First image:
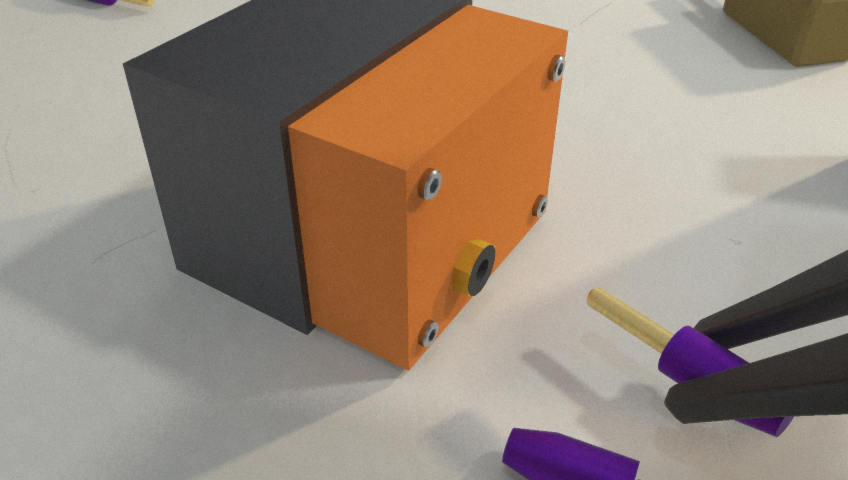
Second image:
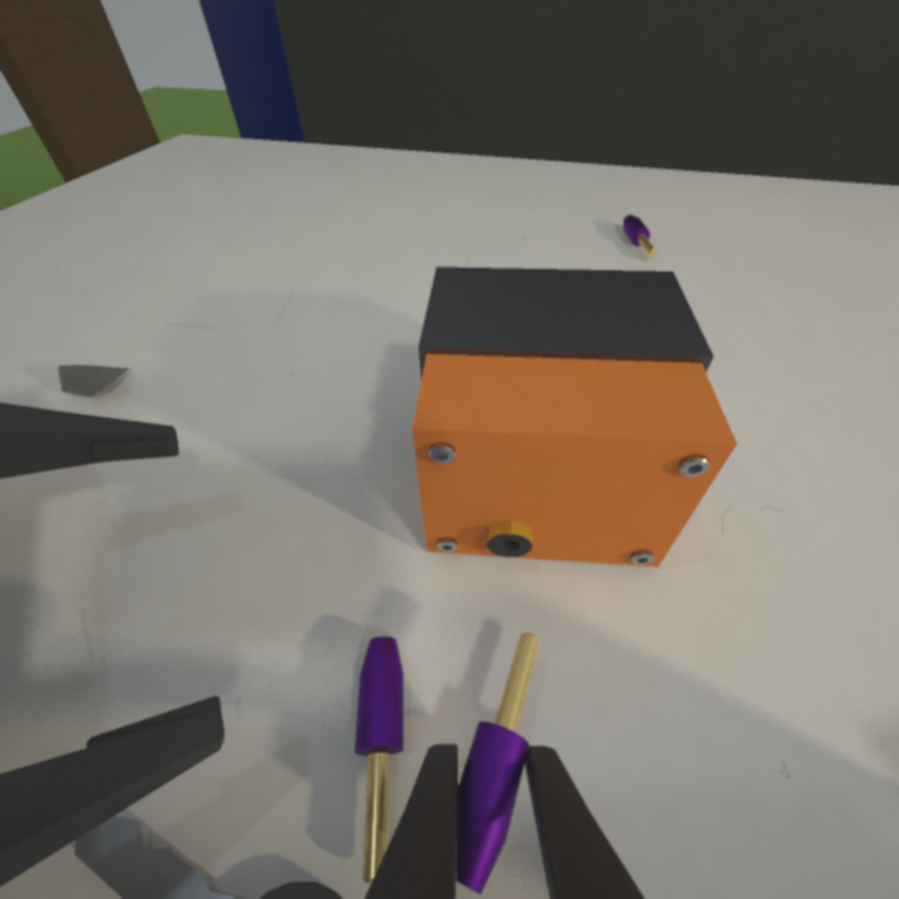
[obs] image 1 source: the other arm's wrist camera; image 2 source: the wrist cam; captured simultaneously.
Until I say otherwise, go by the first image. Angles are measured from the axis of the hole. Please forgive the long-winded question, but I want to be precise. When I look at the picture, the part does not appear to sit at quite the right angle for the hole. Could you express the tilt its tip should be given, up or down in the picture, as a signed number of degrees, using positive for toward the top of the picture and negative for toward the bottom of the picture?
-10°

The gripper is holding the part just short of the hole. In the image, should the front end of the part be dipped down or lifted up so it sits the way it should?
down

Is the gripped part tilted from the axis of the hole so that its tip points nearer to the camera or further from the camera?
Further

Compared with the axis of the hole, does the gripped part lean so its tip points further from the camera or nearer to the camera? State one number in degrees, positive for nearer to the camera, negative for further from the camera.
-13

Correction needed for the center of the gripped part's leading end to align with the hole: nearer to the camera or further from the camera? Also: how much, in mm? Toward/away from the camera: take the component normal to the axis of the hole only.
2 mm nearer

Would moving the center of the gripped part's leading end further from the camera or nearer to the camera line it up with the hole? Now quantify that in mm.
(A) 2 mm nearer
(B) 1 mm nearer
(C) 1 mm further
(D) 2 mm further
A
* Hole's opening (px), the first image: (481, 270)
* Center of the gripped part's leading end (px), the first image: (591, 294)
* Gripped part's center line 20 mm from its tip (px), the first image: (685, 355)
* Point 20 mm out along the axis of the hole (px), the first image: (579, 310)
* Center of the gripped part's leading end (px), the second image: (530, 636)
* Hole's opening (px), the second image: (509, 545)
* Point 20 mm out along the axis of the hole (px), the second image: (509, 634)
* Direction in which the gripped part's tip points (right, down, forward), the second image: [0.37, -0.68, 0.64]
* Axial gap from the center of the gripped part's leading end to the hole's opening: 20 mm
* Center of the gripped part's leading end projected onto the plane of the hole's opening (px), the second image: (527, 545)
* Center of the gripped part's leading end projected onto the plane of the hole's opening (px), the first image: (492, 255)
